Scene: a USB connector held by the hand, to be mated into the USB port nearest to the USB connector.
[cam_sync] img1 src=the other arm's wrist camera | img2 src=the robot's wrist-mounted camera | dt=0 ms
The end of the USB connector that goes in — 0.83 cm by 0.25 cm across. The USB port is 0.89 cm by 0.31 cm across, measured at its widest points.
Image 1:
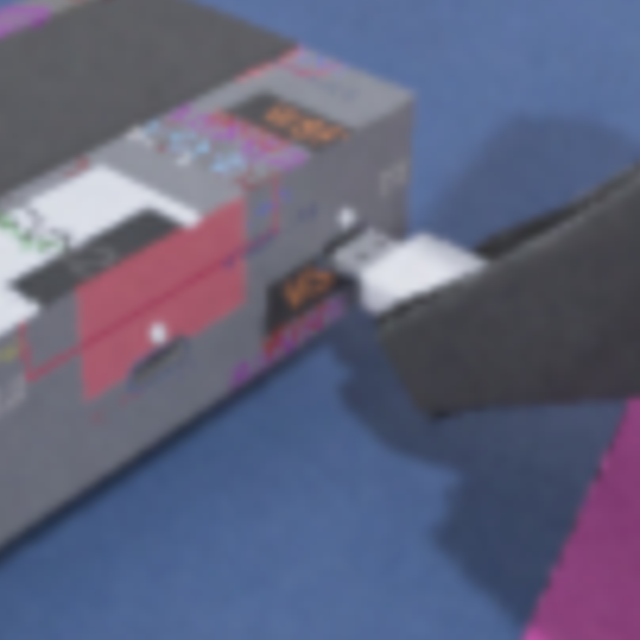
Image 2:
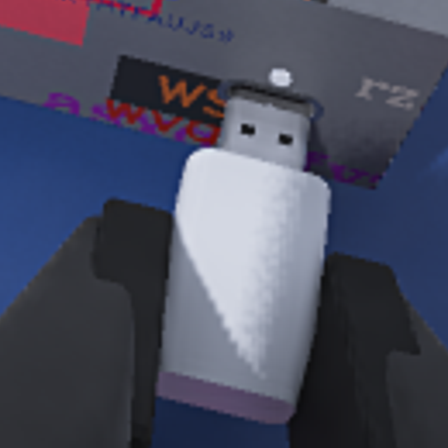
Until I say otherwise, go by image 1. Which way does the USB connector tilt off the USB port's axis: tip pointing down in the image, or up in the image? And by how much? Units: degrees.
Up, 1 deg

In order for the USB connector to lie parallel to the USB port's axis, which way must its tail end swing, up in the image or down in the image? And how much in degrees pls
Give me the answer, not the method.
Up, 1 deg

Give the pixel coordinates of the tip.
[351, 249]

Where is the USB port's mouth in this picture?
[344, 246]

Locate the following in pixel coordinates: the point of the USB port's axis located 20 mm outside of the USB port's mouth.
[469, 305]

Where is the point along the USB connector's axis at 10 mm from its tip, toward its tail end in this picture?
[412, 279]

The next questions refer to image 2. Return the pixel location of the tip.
[268, 111]

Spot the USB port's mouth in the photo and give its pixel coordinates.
[270, 101]

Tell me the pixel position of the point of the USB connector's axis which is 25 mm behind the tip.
[222, 384]

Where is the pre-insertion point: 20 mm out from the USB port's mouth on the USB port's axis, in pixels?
[237, 306]

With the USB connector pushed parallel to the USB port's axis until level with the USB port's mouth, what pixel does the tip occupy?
[270, 100]

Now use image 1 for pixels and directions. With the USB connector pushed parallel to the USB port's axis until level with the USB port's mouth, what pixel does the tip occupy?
[343, 245]
